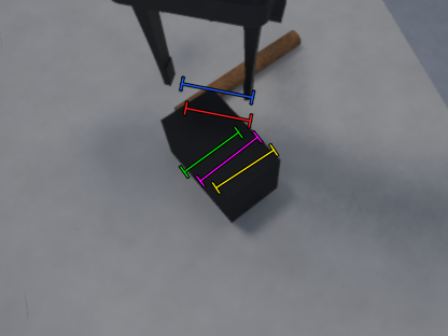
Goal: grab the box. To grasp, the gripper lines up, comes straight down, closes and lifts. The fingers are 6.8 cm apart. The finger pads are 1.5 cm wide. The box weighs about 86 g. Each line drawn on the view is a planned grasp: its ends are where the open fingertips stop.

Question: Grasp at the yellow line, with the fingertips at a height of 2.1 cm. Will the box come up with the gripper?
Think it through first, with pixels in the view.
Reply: Open fingertips: (216, 187) and (273, 150)
Way in: a finger hits the box at (206, 164).
Answer: No
